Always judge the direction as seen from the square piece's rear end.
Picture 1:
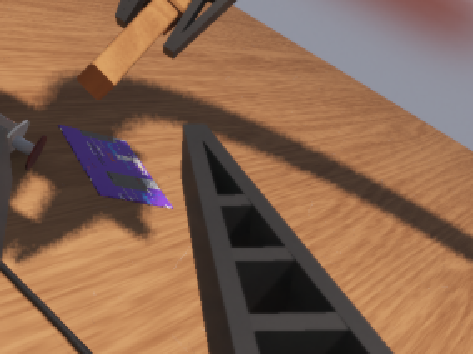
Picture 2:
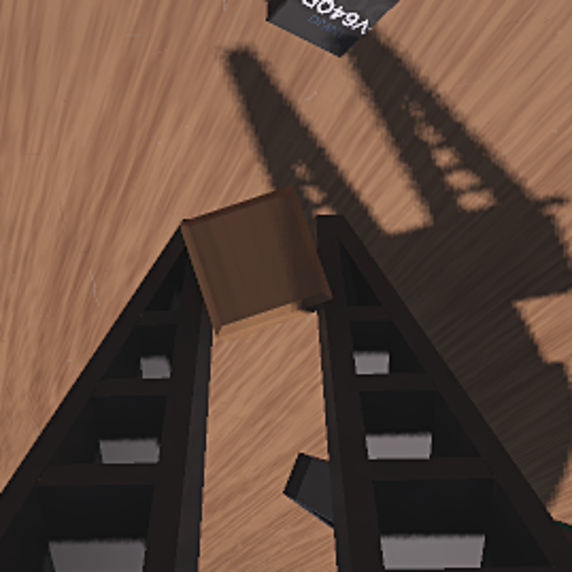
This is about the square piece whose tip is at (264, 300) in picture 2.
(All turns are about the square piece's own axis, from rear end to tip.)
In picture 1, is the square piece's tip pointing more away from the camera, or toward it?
Toward

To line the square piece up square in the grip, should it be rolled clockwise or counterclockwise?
Clockwise
